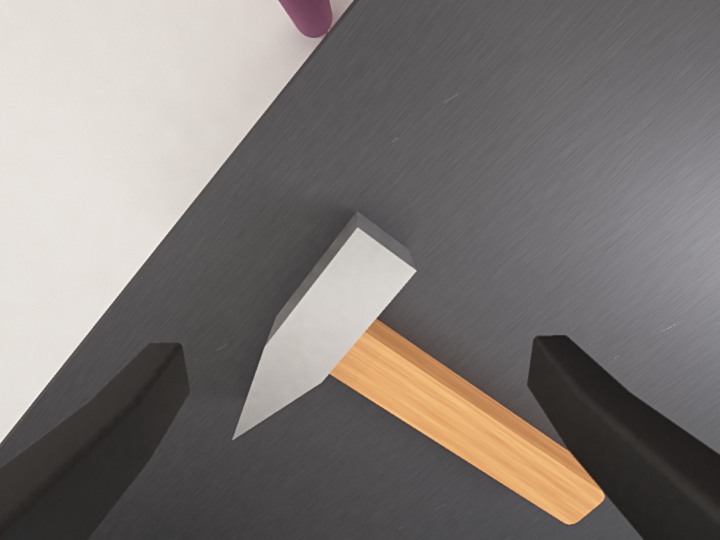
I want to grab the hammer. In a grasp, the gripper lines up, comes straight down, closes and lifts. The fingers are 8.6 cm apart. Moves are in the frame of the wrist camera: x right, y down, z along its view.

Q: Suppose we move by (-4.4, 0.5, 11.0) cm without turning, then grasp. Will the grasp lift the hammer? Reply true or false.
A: false

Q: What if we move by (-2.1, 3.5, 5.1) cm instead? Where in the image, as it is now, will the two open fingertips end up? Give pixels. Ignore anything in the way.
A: (184, 432) and (418, 427)

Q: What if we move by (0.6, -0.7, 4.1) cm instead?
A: (250, 321) and (499, 317)
